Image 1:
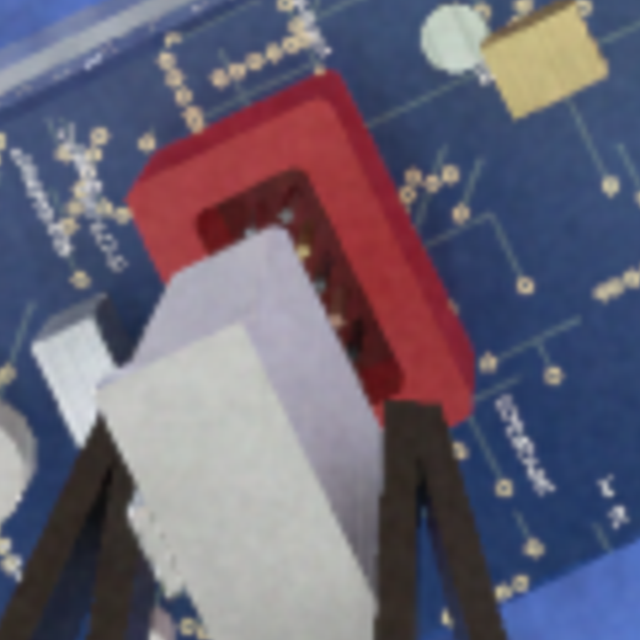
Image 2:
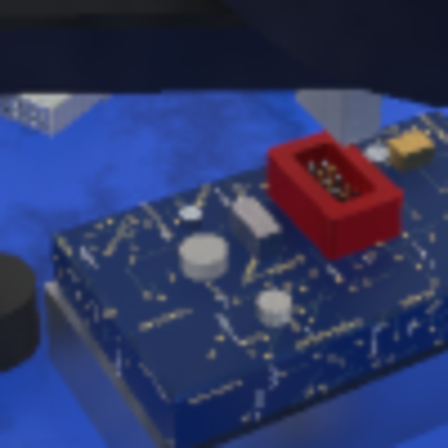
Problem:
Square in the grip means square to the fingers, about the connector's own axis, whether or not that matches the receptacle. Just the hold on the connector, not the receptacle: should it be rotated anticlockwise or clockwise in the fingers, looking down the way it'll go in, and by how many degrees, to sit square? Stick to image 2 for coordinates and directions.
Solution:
Clockwise, 26°
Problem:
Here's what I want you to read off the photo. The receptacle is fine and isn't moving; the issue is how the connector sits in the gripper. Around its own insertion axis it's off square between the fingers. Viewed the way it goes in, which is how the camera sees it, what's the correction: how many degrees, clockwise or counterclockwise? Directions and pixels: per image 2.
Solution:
26 degrees clockwise
